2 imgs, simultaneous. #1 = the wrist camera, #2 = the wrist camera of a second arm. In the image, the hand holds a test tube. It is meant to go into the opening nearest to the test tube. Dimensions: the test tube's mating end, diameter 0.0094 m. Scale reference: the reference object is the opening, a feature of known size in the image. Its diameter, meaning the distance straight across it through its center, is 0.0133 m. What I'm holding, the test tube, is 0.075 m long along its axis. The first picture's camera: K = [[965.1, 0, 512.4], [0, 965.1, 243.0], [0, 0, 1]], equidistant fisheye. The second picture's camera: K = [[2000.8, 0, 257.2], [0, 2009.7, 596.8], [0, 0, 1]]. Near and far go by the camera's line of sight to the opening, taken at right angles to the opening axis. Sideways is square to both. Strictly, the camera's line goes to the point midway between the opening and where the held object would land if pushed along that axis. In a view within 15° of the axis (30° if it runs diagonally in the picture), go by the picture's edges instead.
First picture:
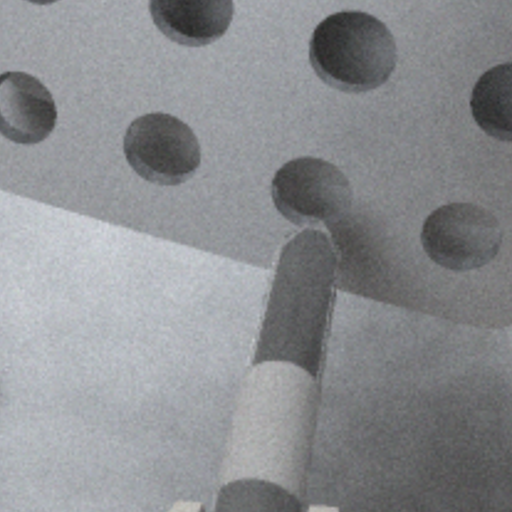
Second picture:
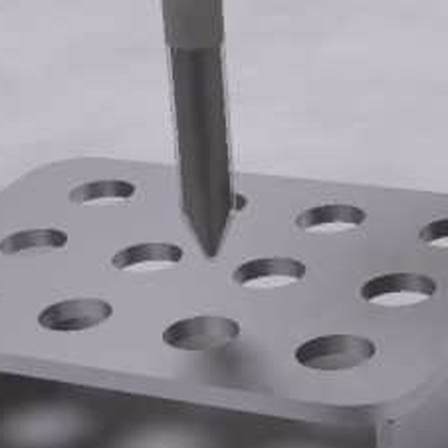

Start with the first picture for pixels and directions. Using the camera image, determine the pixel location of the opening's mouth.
(311, 193)

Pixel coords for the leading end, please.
(315, 225)

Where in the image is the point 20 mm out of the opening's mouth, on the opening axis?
(289, 263)

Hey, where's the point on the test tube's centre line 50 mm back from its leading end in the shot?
(265, 470)

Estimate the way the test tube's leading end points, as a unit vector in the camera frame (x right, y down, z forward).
[-0.05, -0.54, 0.84]

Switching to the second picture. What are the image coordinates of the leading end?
(211, 258)

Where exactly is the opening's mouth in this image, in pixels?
(200, 332)

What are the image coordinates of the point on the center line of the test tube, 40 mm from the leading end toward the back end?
(193, 21)

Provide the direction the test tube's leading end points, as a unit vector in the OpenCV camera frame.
[0.06, 0.84, 0.55]

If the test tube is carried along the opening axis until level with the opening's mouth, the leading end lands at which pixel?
(219, 327)

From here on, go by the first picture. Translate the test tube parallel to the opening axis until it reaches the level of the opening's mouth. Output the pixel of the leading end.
(328, 183)

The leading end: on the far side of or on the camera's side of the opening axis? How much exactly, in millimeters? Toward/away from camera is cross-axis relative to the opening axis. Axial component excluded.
Camera's side, 2.7 mm

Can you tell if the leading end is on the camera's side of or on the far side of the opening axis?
Camera's side

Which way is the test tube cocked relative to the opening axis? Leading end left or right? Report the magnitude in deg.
Left, 2°

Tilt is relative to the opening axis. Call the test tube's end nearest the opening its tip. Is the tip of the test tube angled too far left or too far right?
Too far left

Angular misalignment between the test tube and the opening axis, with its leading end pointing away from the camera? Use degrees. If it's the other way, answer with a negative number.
+1

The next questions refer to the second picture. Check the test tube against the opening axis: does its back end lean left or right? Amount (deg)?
Right, 2°

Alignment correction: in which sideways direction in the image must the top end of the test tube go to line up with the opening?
Left

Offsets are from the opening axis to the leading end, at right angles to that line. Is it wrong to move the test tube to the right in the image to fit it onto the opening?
Yes

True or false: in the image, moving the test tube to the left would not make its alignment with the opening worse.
True
